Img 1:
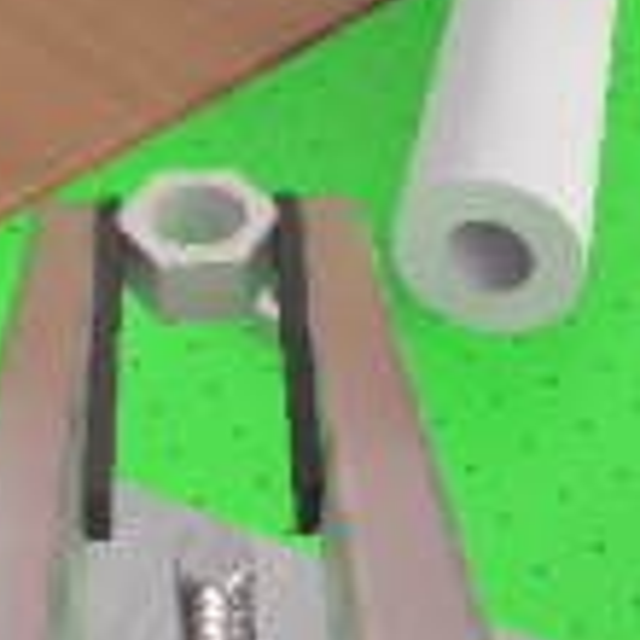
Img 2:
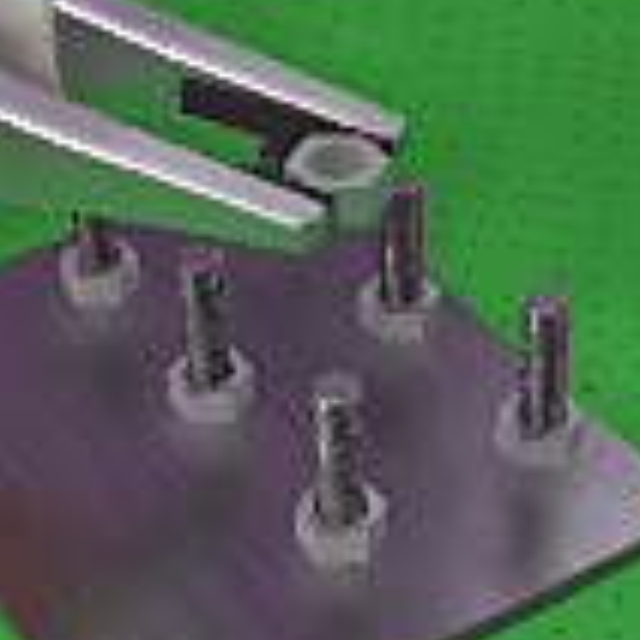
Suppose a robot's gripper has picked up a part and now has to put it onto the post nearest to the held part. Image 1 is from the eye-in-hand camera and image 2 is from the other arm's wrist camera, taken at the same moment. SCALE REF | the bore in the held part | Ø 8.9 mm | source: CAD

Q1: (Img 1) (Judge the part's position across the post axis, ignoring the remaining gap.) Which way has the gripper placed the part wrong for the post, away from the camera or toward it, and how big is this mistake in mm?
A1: Away from the camera, 1.4 mm.

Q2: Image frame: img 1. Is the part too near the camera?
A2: No
